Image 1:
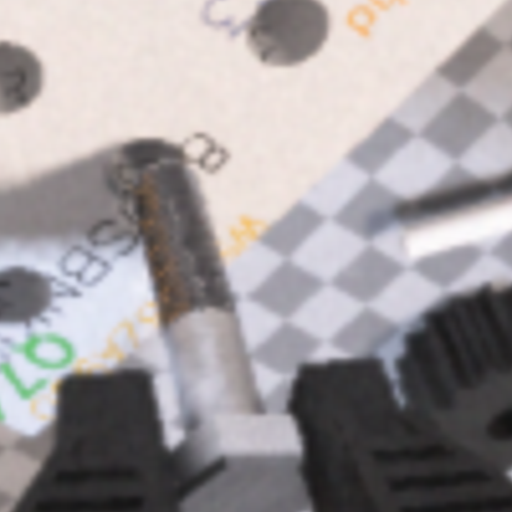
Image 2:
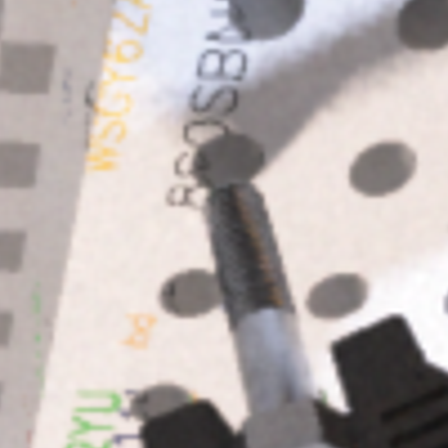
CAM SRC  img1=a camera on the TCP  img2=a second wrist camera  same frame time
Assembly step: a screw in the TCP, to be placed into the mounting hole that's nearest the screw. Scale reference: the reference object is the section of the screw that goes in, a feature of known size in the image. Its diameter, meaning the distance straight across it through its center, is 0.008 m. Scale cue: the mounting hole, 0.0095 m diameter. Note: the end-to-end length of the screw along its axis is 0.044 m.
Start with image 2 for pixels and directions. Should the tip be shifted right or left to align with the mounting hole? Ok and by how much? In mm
0.7 mm right
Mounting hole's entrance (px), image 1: (145, 171)
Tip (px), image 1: (165, 187)
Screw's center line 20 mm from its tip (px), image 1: (197, 314)
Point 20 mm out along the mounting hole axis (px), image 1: (175, 289)
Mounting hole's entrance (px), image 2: (227, 162)
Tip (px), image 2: (232, 203)
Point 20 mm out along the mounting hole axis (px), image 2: (257, 270)
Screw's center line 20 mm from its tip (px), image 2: (261, 314)
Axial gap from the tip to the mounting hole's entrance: 5.4 mm
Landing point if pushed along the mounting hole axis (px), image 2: (225, 176)
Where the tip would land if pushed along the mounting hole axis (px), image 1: (157, 157)
